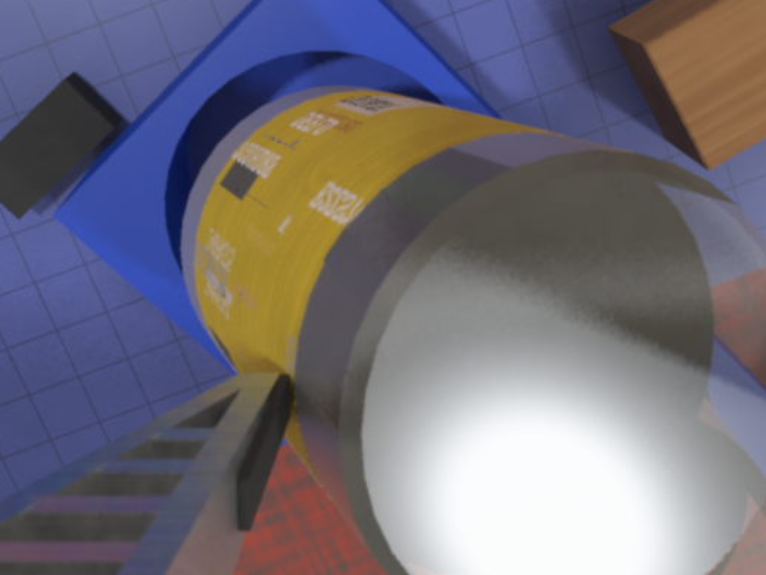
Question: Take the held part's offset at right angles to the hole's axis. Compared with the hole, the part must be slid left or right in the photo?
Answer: Left
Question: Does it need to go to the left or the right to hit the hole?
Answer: left
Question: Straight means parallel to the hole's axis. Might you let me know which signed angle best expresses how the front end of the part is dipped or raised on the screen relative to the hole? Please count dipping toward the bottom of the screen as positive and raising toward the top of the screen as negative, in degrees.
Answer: +4°
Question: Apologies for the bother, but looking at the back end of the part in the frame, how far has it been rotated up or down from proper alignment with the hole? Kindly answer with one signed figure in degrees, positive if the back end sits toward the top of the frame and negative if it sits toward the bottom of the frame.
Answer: +4°
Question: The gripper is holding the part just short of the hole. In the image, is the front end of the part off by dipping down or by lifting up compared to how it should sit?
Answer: down
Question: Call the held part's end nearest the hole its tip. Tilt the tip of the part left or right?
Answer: Right
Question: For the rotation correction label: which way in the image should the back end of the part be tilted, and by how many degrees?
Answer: Left, 15°
